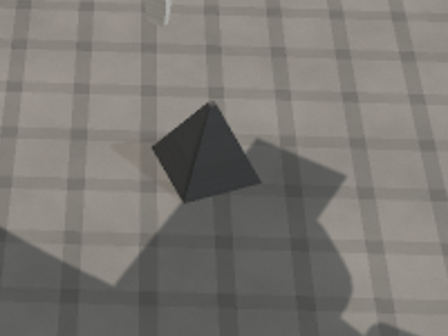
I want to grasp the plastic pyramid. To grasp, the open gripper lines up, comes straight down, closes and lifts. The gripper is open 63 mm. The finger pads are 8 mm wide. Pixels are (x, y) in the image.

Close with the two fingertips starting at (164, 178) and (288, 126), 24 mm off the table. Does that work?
No
